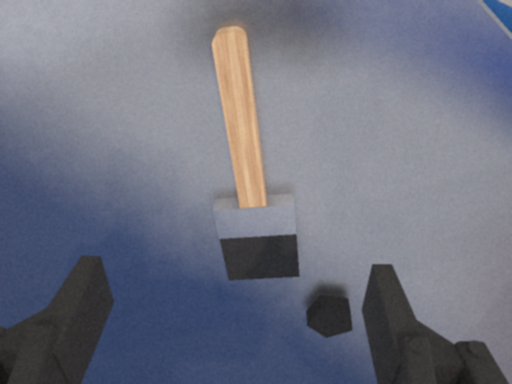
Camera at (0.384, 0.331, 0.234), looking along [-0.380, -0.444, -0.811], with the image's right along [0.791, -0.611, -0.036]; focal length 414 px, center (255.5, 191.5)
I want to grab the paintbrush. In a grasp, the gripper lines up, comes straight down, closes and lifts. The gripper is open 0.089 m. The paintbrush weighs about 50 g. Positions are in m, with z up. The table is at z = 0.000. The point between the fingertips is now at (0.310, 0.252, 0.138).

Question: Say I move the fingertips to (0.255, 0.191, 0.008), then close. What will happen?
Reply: It's held firmly, and lifts cleanly.

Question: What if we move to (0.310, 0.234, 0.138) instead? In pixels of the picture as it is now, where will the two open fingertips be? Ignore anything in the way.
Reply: (144, 307) and (390, 314)

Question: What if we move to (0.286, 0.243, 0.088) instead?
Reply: (122, 230) and (310, 235)

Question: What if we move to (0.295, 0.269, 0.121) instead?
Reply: (61, 236) and (300, 242)

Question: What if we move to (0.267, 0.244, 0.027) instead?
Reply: (130, 178) and (276, 181)
